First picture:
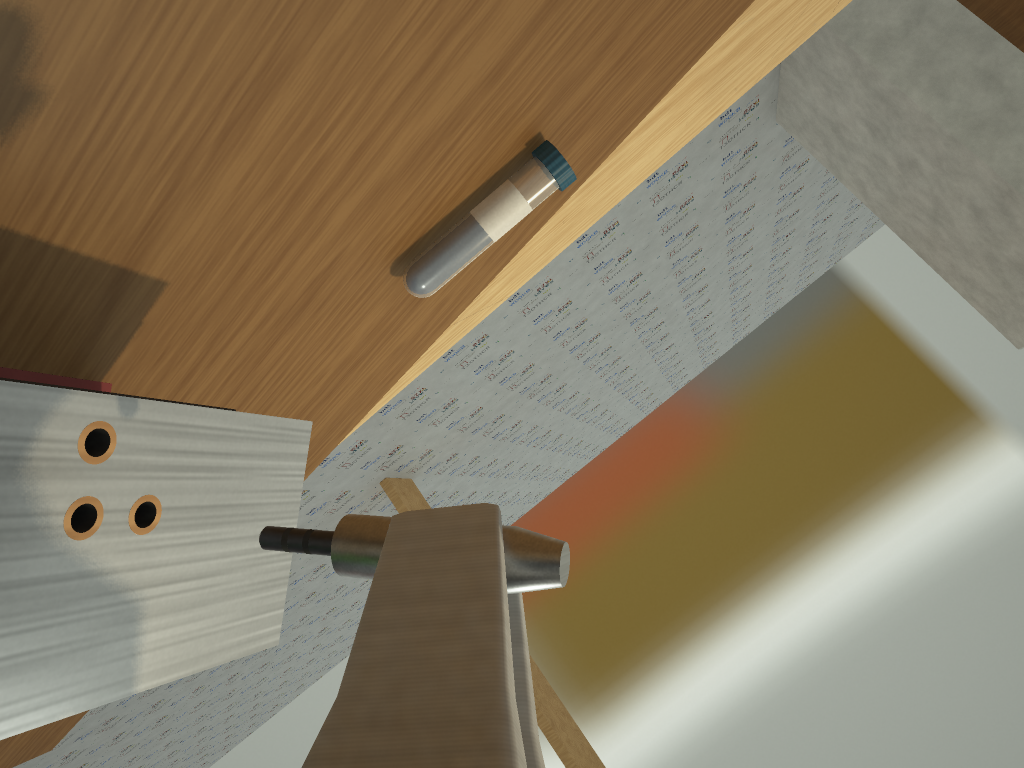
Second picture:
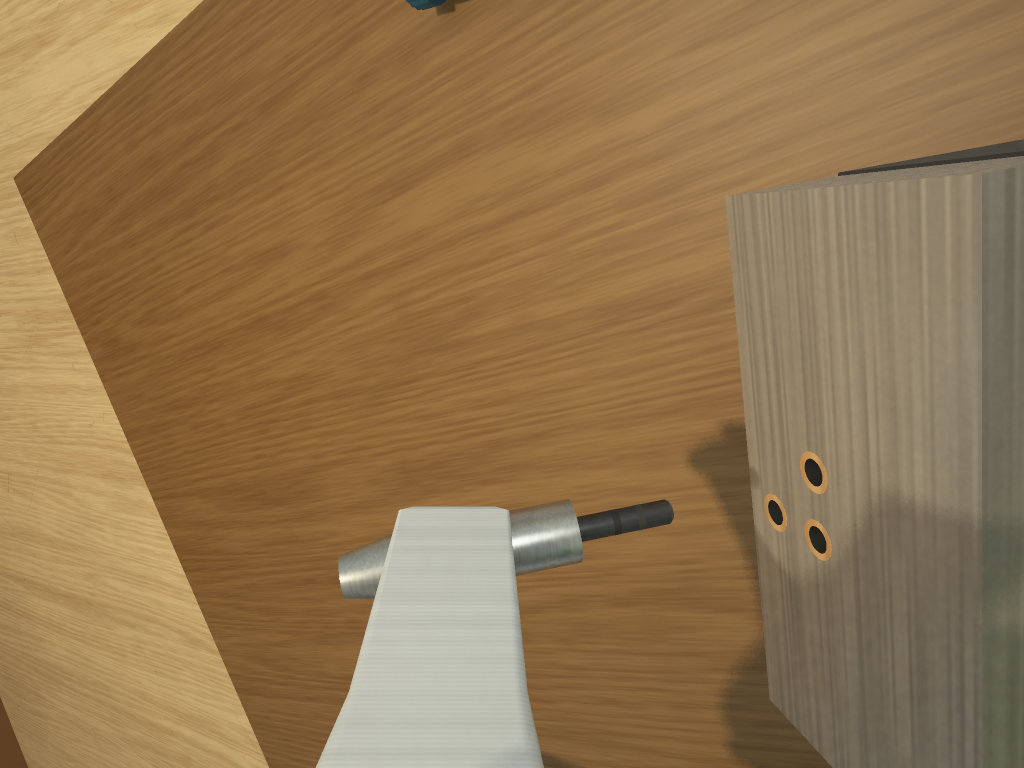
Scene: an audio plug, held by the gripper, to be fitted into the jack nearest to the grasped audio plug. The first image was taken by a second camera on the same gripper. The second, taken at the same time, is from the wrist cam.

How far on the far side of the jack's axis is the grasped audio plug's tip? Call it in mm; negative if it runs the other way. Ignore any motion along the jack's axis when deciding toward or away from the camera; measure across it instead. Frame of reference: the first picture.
0.0

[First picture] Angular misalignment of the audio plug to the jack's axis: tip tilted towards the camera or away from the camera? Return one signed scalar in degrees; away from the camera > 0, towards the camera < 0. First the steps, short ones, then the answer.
If it were straight, the audio plug would be seen about 53° from end-on
It's seen about 54° from end-on
Its back end leans 54 - 53 = 1° away from the camera, so its tip points towards the camera
=> -1

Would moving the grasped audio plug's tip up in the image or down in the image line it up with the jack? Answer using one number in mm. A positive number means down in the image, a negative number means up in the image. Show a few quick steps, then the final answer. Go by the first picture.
Tip at (264, 537), jack at (145, 514)
Gap along the axis ≈ 22.9 mm
Pushed straight in, it lands at (145, 514)
Its miss has a component of 0.5 px up in the image
Scale that way ≈ 6.58 px/mm
Offset = 0.5 / 6.58 = 0.1 mm
=> 0.1
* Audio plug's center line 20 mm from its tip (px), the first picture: (385, 548)
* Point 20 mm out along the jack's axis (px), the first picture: (248, 534)
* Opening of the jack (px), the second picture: (813, 472)
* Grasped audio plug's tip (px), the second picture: (670, 510)
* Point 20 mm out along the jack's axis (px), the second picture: (689, 506)
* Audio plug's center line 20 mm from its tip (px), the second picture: (532, 538)
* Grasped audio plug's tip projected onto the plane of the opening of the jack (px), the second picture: (813, 472)
